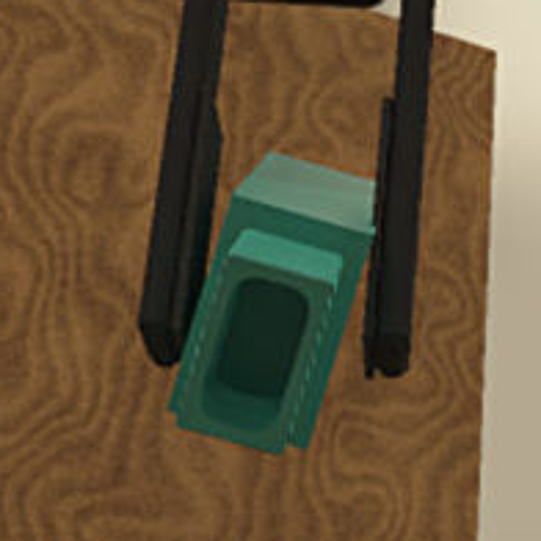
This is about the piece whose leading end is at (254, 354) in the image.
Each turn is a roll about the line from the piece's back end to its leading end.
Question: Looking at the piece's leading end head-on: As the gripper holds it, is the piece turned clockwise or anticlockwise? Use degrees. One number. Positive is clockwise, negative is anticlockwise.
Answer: 14
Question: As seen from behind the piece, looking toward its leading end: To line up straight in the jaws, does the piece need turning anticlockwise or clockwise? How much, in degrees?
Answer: Clockwise, 14°
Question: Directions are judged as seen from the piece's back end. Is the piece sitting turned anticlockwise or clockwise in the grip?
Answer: Anticlockwise
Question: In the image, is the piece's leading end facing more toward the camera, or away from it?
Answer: Toward
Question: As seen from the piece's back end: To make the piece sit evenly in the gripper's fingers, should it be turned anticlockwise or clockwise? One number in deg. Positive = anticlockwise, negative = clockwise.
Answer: -14
